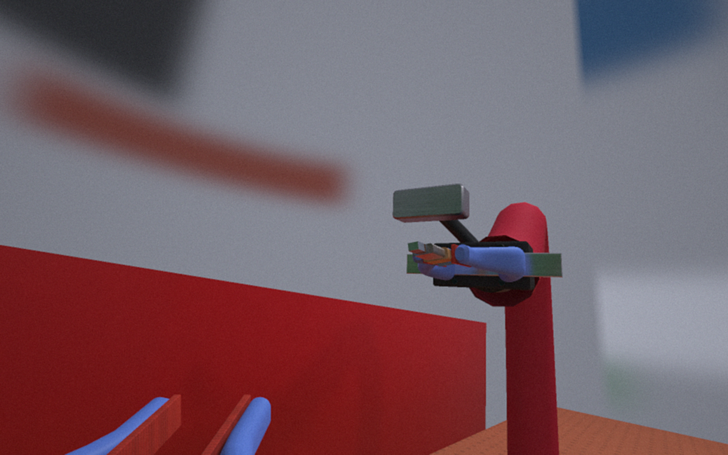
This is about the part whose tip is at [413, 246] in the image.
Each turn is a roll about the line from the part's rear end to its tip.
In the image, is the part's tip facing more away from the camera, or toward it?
Toward
